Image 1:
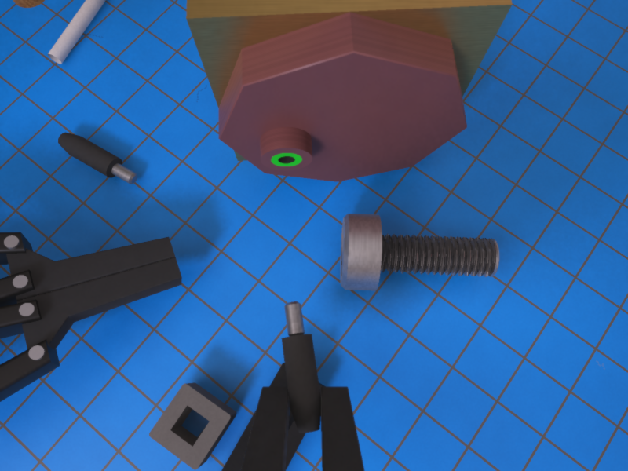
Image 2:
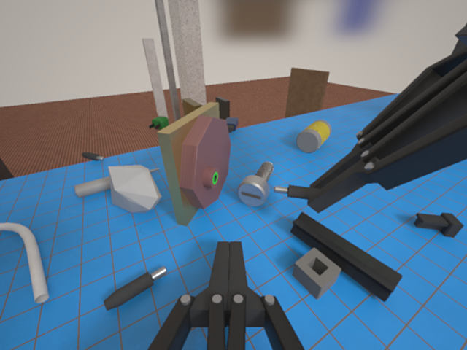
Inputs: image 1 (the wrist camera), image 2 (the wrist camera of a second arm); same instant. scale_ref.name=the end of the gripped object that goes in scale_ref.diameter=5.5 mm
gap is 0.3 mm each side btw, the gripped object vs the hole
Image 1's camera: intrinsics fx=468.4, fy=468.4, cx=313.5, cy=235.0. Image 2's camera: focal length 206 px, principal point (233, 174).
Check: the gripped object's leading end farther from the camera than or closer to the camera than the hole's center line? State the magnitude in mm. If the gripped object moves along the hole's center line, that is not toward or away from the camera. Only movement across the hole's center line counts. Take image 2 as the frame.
0.0 mm
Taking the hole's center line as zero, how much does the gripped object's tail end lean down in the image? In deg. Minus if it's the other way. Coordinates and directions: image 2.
-3
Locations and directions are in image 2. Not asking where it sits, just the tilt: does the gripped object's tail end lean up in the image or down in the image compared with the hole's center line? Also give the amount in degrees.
3° up
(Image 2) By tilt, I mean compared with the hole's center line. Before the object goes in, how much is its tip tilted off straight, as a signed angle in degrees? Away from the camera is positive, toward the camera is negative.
-4°
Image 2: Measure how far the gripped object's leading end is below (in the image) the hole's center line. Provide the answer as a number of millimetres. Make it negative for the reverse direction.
-0.1
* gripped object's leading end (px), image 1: (292, 302)
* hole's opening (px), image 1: (286, 159)
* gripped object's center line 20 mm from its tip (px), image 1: (300, 364)
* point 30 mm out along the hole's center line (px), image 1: (289, 239)
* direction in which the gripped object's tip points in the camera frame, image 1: [-0.15, -0.95, 0.28]
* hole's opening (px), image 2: (215, 178)
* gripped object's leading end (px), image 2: (274, 189)
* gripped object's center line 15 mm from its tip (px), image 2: (293, 191)
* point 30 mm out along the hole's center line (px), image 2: (248, 184)
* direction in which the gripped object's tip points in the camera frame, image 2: [-0.97, -0.12, 0.19]
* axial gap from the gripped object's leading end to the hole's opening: 51.6 mm
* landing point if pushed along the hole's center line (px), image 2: (215, 178)
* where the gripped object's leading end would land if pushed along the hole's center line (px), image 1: (286, 159)
